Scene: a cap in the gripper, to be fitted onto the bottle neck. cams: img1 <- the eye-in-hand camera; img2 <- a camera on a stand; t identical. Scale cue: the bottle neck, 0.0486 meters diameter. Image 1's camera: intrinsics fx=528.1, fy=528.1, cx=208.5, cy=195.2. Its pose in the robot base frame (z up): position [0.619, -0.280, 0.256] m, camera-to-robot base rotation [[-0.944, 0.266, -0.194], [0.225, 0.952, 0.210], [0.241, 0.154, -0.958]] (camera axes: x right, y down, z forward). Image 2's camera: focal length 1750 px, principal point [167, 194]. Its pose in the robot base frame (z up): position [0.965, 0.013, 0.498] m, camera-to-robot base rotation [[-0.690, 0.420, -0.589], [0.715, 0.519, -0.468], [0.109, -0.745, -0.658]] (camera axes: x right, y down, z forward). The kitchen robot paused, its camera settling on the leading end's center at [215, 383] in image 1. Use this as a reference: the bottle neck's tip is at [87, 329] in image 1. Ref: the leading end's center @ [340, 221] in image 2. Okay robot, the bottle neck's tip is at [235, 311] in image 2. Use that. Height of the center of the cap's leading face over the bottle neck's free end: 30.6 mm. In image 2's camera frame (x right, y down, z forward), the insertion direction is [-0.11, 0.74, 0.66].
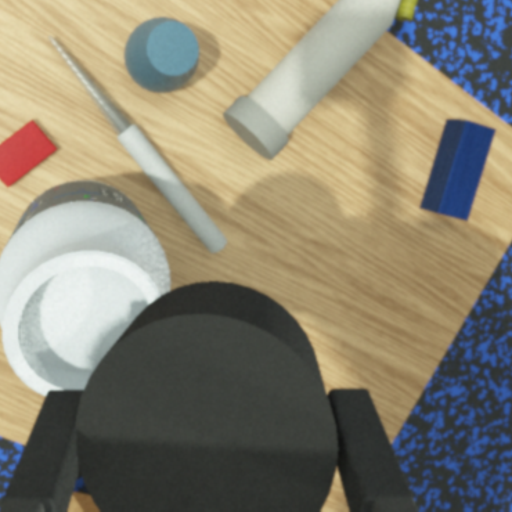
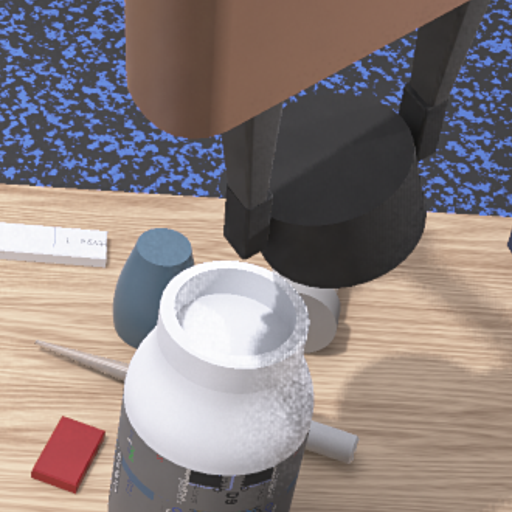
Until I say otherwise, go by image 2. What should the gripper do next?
Tilt the cap's rear end 18° right and 10° away from the camera, pivoting on its leading end. Move the cap 26.9 mm left and 18.5 mm towards the camera. Then slide it straight on.
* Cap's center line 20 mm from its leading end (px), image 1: [208, 419]
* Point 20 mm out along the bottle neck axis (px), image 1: [88, 359]
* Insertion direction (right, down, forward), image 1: [-0.24, -0.15, 0.96]
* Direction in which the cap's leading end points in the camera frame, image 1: [0.10, -0.06, 0.99]
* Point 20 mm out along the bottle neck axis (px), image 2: [243, 266]
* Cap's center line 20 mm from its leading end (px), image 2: [330, 180]
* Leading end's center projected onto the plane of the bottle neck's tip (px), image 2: [324, 290]
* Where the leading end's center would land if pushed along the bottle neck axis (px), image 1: [191, 335]

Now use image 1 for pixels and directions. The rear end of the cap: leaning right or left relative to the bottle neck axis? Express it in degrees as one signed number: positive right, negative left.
-18

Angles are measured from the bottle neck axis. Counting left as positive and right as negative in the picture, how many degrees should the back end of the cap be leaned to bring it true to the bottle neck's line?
-18°

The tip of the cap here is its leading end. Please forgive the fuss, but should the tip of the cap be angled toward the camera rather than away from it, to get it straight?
Yes

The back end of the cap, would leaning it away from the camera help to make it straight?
Yes
